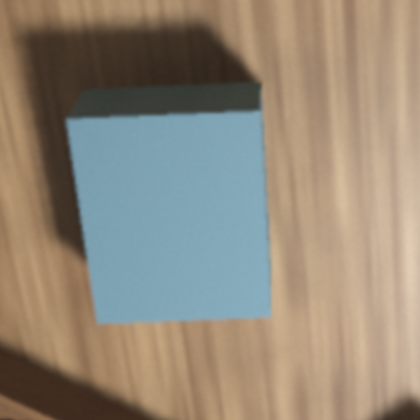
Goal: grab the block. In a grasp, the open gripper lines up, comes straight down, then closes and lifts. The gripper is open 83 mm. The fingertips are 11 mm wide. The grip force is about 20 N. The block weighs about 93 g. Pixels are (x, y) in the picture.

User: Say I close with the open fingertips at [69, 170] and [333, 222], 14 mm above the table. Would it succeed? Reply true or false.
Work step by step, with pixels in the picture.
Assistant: Way in: clear.
The fingers overlap it by 13 mm from their tips.
Width at the pads: 57 mm
Once gripped, the pads press on it about 10° from head-on.
Weight: about 93 g
Center of mass: [178, 204], 4 mm horizontally from the middle of where it's gripped
The pads can hold that.
Answer: true
